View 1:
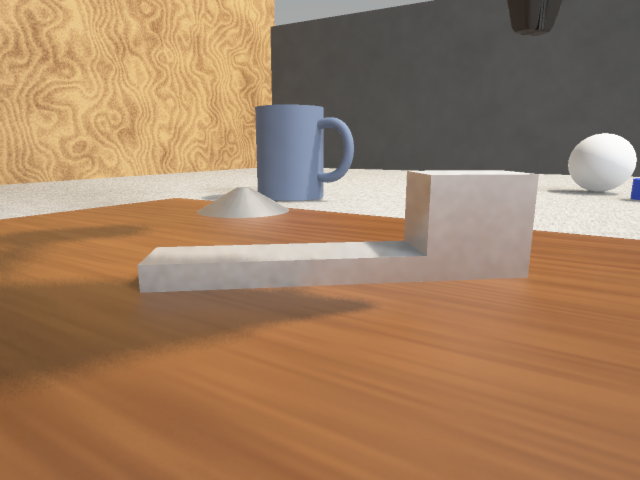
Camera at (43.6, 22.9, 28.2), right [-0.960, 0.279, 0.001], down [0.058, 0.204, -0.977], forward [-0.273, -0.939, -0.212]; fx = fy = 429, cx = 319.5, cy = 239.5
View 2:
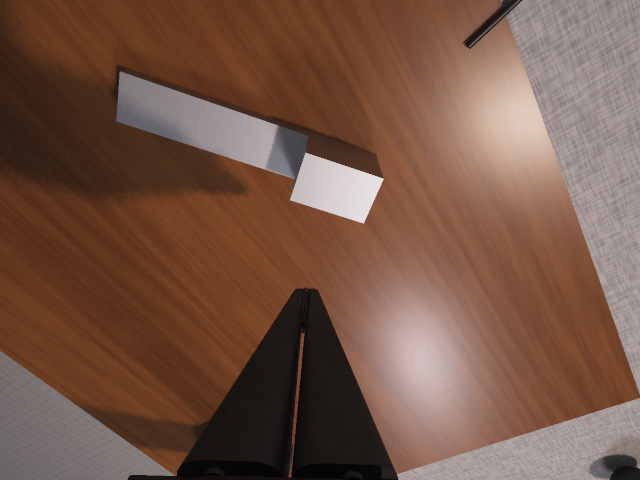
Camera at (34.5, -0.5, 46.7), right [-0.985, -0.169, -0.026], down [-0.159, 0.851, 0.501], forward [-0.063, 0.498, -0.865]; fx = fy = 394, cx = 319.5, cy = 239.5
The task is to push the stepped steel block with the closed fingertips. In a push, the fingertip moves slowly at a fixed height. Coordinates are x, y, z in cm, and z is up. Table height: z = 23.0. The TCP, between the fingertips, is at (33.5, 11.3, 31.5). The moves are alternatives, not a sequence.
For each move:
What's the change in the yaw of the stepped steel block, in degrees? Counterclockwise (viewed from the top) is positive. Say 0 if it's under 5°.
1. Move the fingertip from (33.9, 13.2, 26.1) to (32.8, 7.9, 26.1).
12
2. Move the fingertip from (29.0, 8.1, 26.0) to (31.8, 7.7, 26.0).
0
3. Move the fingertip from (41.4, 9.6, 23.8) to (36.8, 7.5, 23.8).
-11
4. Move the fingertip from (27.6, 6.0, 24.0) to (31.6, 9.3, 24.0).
-16
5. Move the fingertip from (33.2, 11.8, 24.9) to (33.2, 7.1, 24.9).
18
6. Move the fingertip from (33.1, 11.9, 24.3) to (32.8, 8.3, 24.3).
11
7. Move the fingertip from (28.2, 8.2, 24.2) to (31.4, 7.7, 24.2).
0
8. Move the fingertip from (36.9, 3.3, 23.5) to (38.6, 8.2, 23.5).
31
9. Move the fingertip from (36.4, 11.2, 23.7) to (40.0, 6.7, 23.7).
-13
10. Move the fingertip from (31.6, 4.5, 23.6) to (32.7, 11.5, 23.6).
-44
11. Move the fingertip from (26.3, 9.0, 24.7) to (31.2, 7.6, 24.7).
0
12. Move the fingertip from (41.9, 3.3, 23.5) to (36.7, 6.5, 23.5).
15
